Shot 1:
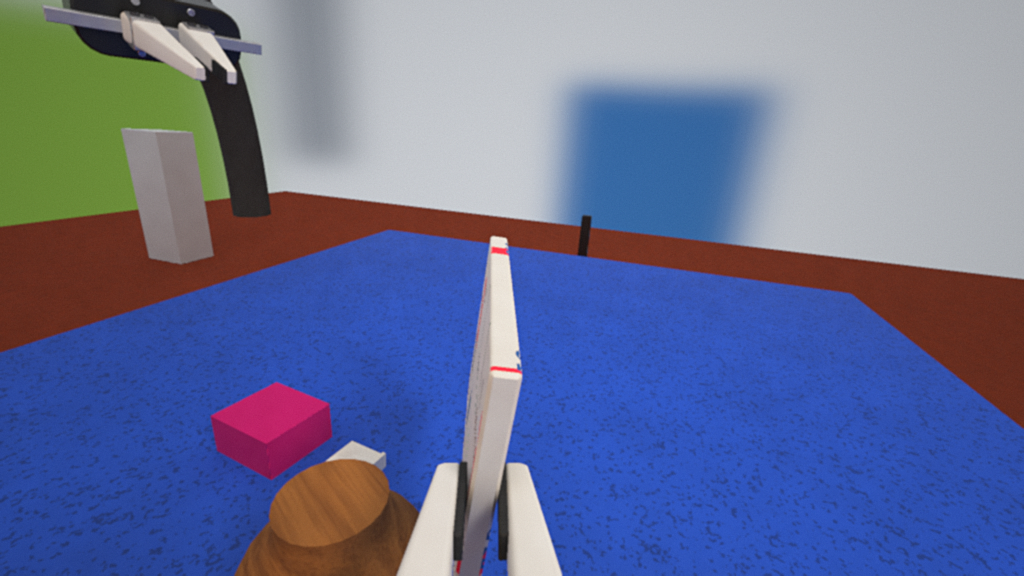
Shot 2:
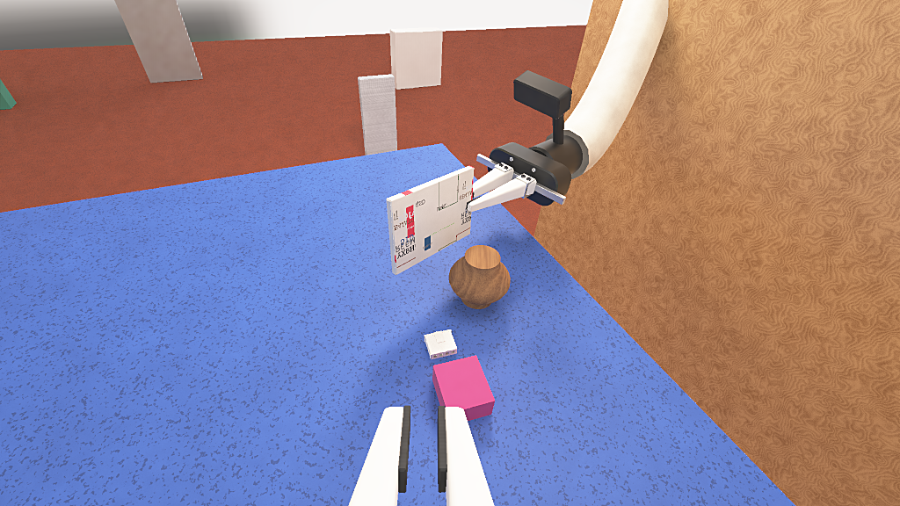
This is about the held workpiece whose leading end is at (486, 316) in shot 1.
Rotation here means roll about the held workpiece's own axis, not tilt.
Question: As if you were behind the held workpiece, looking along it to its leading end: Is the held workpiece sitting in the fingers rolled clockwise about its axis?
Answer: yes
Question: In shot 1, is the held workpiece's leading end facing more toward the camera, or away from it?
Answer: away
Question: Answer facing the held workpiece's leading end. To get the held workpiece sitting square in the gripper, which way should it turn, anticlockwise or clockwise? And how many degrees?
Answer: clockwise, 7°
